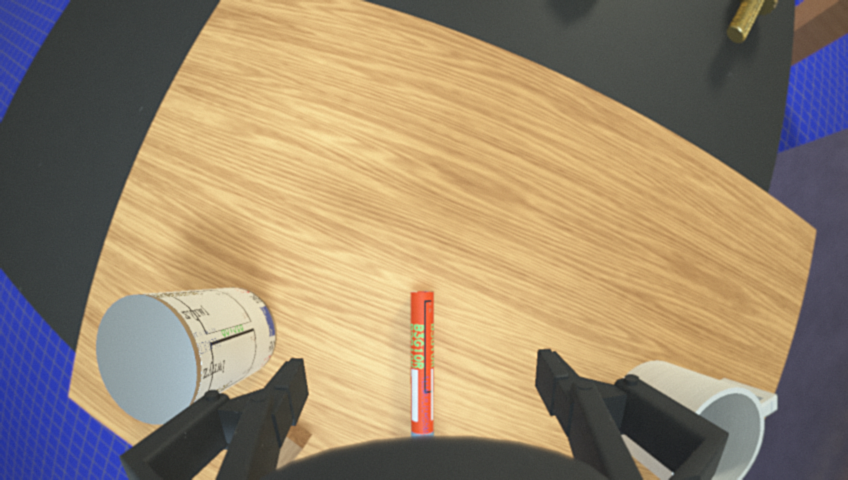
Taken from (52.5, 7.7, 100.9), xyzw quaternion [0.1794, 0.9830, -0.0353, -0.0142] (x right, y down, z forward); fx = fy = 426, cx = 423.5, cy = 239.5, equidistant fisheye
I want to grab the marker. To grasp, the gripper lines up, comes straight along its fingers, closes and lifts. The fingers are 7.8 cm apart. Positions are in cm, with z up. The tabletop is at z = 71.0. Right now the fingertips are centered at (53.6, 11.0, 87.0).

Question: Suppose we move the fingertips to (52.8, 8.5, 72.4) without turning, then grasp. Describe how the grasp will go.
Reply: It slips out of the fingers as they lift.
